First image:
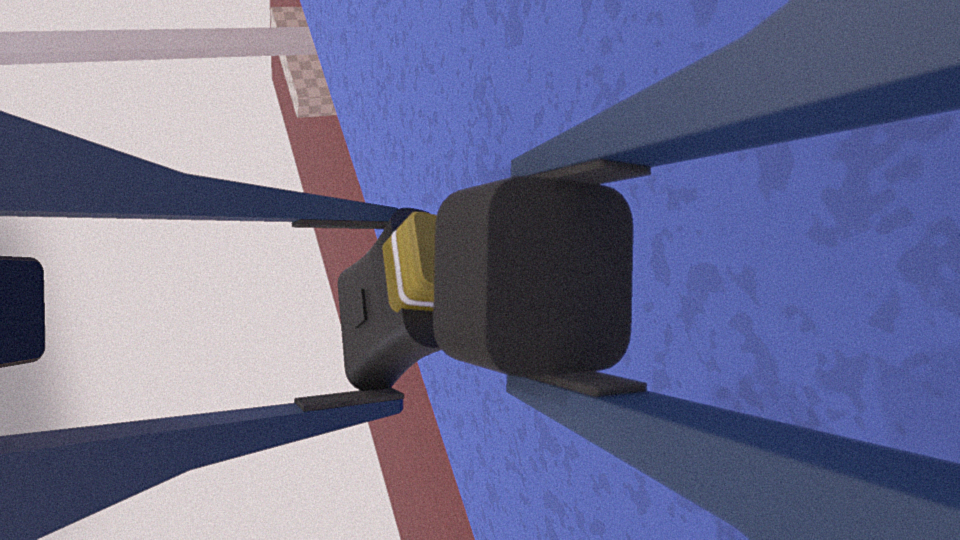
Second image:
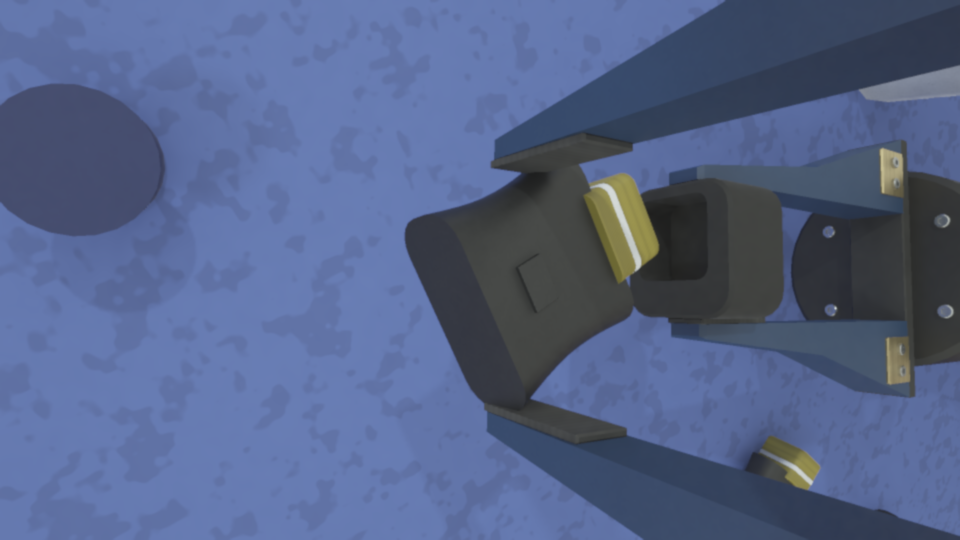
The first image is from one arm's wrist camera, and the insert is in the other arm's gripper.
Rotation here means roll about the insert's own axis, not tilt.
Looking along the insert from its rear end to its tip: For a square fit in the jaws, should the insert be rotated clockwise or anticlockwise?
clockwise
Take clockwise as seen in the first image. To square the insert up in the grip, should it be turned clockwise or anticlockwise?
anticlockwise
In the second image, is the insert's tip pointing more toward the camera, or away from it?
away
